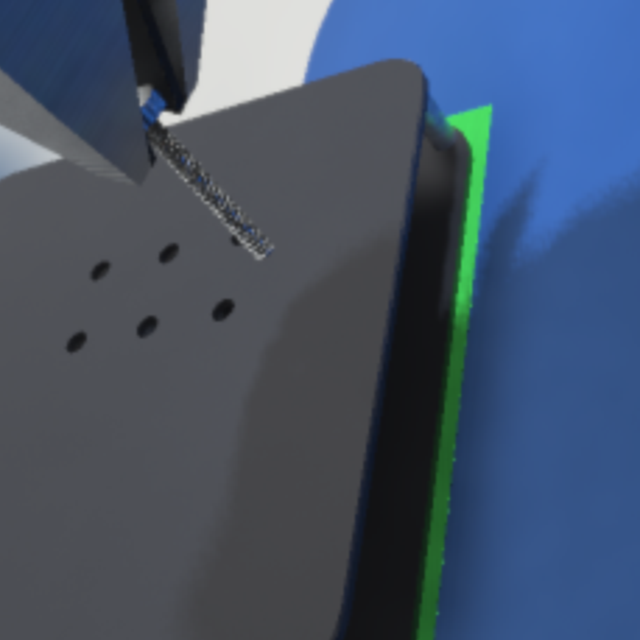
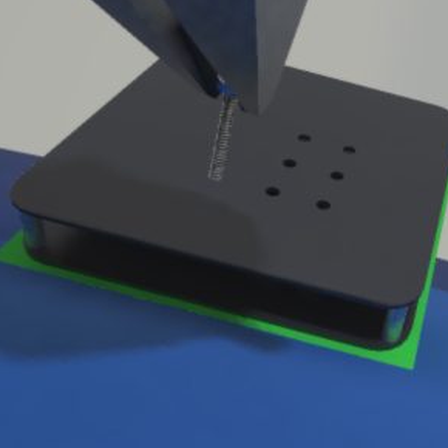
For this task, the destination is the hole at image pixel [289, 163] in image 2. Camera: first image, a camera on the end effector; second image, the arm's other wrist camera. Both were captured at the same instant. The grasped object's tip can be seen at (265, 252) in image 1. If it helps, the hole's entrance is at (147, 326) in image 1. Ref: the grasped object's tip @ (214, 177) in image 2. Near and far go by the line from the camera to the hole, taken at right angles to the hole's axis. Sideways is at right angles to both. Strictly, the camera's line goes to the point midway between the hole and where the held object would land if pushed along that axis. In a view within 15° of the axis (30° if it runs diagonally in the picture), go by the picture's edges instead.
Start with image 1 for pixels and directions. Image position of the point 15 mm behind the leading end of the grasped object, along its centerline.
(194, 175)
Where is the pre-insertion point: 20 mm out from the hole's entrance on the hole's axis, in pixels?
(64, 256)
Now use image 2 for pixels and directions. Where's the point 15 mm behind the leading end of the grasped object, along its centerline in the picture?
(224, 126)
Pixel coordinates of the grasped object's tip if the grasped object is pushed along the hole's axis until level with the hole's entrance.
(215, 233)
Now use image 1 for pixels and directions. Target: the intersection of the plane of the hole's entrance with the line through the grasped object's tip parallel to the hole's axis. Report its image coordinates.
(335, 325)
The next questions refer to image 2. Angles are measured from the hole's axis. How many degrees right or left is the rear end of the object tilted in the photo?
9° right.
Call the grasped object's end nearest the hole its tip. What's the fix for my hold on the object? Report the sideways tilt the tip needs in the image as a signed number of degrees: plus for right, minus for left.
9°
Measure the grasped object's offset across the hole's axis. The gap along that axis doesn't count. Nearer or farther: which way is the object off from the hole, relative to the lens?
Nearer
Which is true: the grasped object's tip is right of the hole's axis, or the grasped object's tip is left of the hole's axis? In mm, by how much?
Left, 20 mm
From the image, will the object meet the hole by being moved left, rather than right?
No
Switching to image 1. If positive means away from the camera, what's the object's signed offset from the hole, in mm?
-33 mm
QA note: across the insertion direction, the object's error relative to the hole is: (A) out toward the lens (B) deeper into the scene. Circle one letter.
A
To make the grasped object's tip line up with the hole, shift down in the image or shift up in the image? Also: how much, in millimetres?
Down, 20 mm
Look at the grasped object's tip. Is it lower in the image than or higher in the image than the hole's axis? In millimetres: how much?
Higher, 20 mm
